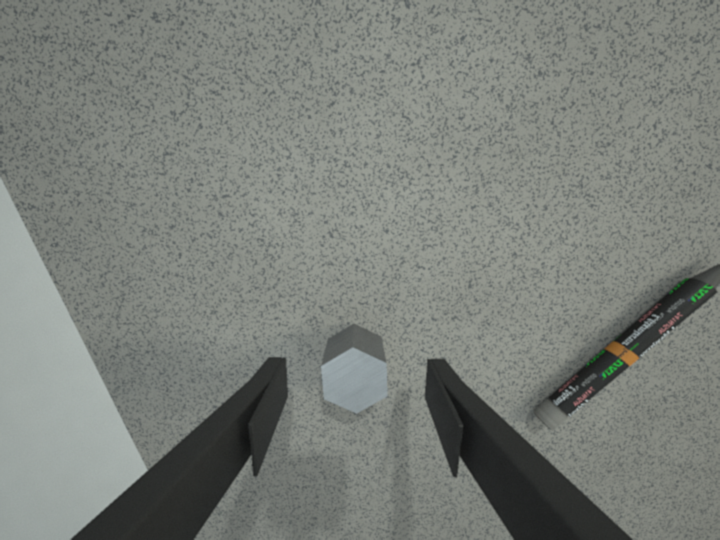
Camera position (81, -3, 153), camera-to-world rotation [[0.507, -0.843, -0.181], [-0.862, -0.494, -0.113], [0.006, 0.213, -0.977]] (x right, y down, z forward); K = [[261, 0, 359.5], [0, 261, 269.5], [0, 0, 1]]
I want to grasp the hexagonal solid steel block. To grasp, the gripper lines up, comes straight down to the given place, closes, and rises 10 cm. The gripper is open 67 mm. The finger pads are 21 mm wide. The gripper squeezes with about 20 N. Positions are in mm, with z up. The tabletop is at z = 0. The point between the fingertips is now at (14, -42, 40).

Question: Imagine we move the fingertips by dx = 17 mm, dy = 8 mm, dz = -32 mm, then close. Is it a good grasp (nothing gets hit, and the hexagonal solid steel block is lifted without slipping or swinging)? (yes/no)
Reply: no

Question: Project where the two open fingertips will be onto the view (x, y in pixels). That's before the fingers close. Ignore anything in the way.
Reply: (302, 314) and (416, 315)

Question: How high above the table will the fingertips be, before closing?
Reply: 8 mm
